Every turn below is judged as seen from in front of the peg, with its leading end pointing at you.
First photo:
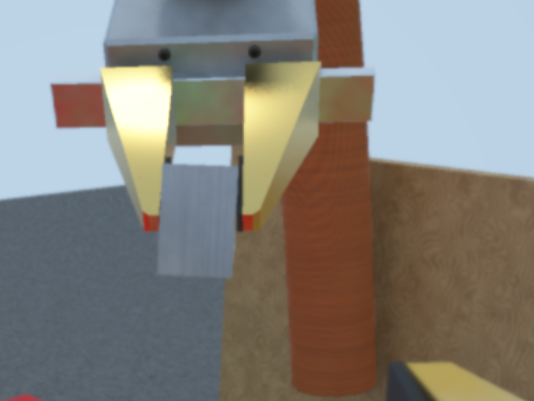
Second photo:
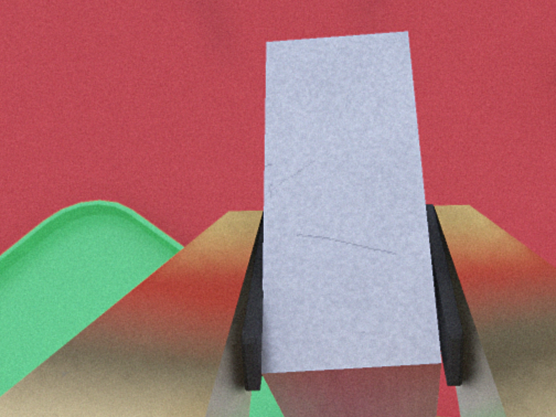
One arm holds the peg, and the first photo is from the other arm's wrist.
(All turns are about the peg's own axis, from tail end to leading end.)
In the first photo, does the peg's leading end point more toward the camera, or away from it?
Toward
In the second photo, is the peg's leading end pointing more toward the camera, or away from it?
Away
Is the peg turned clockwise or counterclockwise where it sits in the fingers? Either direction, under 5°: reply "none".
none
